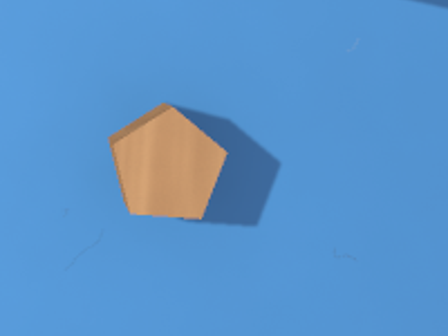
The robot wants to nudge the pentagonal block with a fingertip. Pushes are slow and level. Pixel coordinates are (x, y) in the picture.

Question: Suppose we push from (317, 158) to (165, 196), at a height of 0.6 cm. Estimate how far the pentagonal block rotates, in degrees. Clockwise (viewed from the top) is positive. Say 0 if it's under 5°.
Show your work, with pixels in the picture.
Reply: In the picture, it goes mostly left.
The center of mass is at (164, 162).
The push's line passes below the center of mass.
Pushing left, below the center of mass, turns it clockwise.
Answer: 24
